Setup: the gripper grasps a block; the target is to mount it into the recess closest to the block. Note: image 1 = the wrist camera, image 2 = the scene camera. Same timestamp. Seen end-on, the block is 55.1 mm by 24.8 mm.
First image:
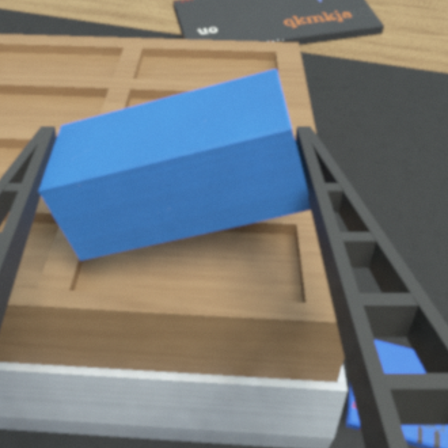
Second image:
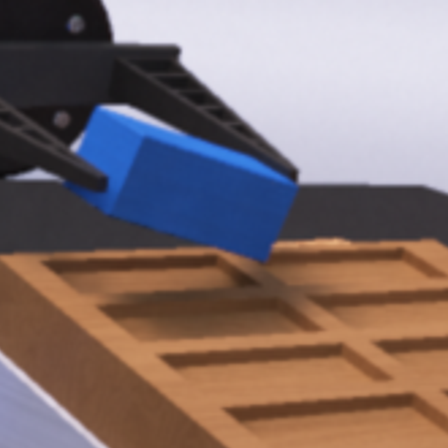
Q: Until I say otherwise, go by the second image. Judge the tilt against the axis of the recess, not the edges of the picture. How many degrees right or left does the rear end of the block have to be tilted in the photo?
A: 14.3° left.
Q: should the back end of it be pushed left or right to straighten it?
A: left
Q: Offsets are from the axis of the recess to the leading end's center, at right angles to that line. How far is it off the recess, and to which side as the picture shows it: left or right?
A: 1.4 mm to the right
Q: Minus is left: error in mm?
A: 1.4 mm
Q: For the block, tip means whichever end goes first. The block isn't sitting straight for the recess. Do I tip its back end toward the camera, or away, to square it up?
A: Toward
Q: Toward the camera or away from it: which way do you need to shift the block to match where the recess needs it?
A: Away
